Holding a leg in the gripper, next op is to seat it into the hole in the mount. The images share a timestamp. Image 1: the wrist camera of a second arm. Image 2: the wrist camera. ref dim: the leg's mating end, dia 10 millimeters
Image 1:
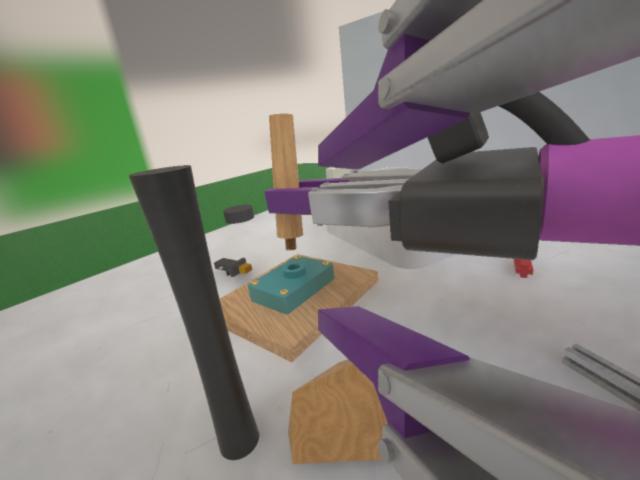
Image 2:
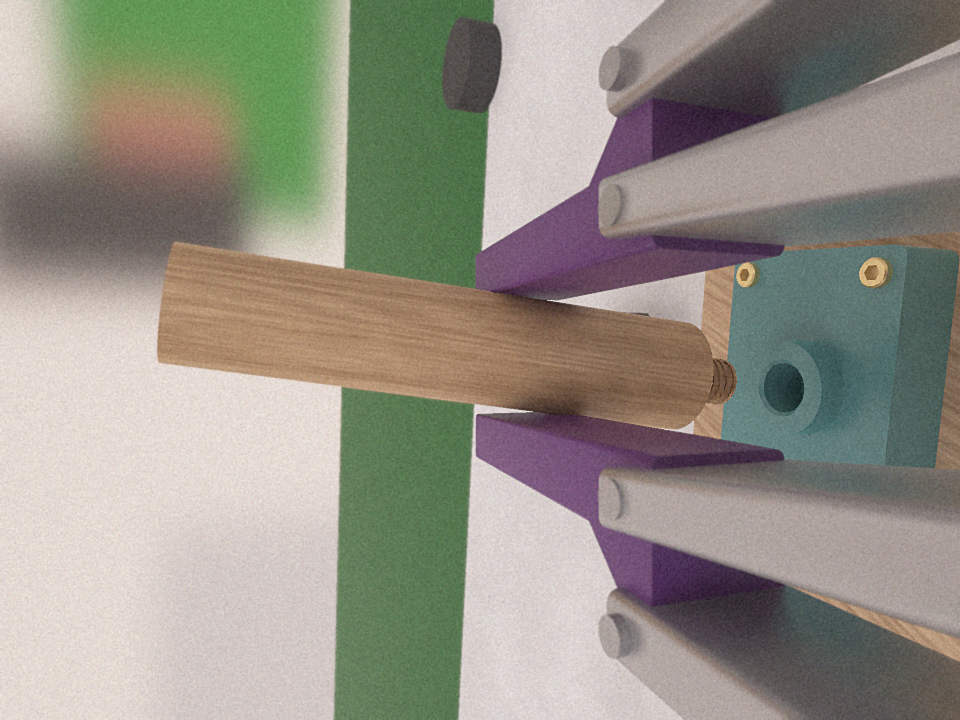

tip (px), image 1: (291, 249)
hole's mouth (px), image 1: (293, 266)
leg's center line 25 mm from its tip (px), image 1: (288, 220)
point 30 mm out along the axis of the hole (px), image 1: (288, 234)
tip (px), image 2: (721, 382)
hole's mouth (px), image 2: (780, 387)
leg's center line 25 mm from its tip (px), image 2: (623, 368)
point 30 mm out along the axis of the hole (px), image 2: (669, 390)
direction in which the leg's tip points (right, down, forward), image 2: [0.92, 0.13, 0.36]
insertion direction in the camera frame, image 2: [0.93, 0.00, 0.36]
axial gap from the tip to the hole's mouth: 15.9 mm
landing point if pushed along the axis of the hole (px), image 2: (777, 381)
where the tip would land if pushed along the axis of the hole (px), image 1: (293, 265)

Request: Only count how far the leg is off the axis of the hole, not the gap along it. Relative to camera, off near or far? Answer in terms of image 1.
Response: Far

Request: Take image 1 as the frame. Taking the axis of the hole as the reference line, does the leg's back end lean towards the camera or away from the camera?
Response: away

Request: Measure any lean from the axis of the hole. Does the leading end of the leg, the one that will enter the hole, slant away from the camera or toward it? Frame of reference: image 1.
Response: toward

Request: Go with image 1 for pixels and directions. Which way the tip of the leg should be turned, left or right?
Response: It should be turned to the right.
